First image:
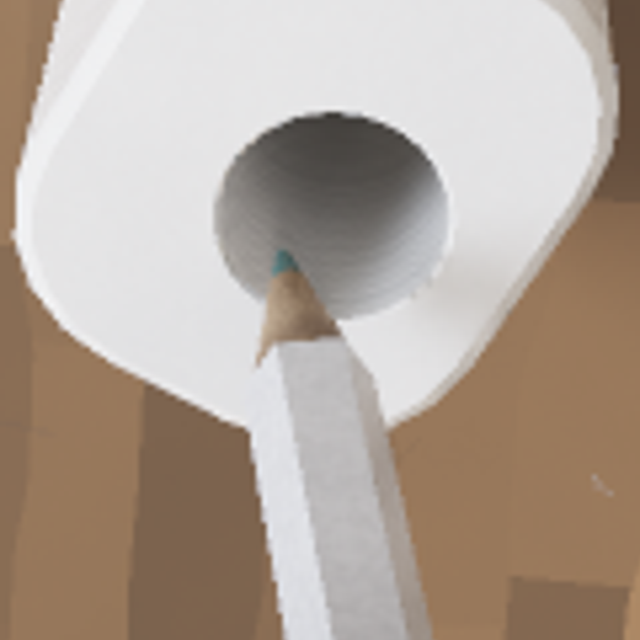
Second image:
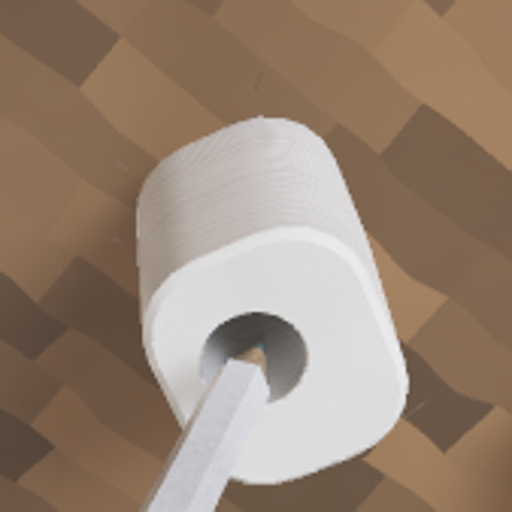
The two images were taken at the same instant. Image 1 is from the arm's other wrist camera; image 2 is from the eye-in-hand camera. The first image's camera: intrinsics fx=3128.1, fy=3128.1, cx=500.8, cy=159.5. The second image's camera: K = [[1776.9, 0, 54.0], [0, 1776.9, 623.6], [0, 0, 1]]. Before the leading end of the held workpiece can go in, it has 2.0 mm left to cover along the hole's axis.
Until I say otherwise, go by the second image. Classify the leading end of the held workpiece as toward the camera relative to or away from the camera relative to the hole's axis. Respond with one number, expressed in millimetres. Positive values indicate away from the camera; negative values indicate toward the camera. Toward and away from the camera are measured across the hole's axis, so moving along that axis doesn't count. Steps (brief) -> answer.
The second image: leading end at [260, 346], hole at [253, 361]
The first image: leading end at [282, 253], hole at [334, 220]
Let g be the gap along the axis, d the offset away from the second image's camera, and s the offset to the right in the second image
s ≈ 1.4 mm
In the second image it looks -2.0 mm out along the axis: 0.48 g + 0.88 d = -2.0
In the first image it looks 2.3 mm out along the axis: 0.45 g - 0.66 d - 0.6 s = 2.3
Solving: g = 2.0 mm, d = -3.4 mm
Final answer: -3.4
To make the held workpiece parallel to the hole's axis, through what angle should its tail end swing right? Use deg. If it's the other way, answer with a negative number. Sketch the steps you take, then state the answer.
Leading end at [260, 346]
30 mm back along its center line: [207, 450]
If it were straight, that would be at [279, 456]
The difference has a component of 69.8 px left
At about 7.93 px/mm, that's 69.8 / 7.93 = 8.8 mm
Its tail end leans asin(8.8 / 30) = 17° that way, so its leading end points right
Final answer: 17
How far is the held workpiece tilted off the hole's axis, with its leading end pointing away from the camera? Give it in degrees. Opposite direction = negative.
4
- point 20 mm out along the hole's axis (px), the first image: [327, 371]
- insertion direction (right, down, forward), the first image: [-0.03, -0.43, 0.90]
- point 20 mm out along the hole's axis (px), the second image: [264, 432]
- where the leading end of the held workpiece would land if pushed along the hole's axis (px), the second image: [259, 339]
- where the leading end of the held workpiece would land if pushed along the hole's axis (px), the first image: [283, 239]
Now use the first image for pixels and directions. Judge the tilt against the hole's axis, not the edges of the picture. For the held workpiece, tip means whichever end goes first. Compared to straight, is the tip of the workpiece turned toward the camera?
Yes
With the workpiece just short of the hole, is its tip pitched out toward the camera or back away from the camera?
Out toward the camera
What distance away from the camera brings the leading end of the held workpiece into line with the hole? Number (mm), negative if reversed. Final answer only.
-1.6
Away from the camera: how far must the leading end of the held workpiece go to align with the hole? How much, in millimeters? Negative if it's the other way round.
-1.6
